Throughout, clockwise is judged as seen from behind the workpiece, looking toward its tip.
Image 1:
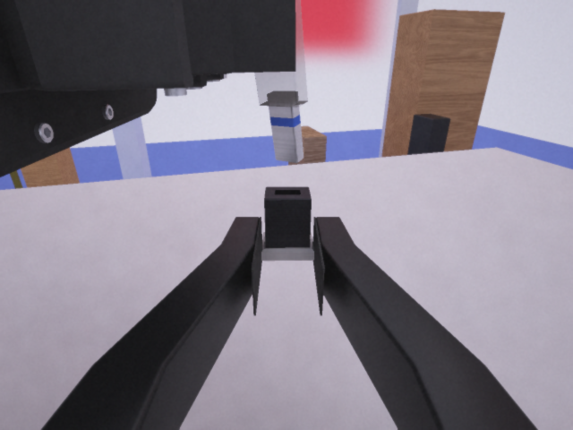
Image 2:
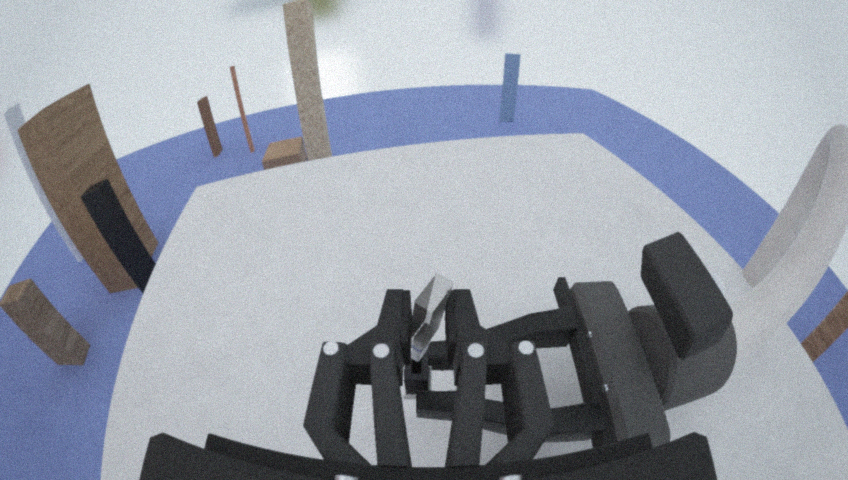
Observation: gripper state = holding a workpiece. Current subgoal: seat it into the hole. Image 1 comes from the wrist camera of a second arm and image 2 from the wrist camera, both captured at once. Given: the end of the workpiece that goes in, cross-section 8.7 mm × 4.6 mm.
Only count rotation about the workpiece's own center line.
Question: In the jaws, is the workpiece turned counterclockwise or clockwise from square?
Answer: clockwise
